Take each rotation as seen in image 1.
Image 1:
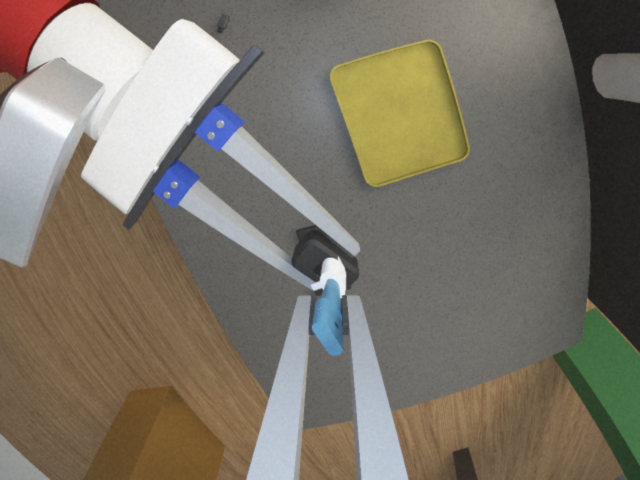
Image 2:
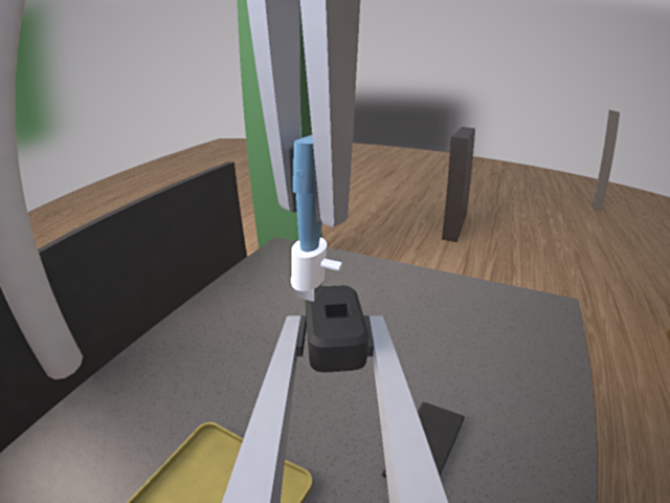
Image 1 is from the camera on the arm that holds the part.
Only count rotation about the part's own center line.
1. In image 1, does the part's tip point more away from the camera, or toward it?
away
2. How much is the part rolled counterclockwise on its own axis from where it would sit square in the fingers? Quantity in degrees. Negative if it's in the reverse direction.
26
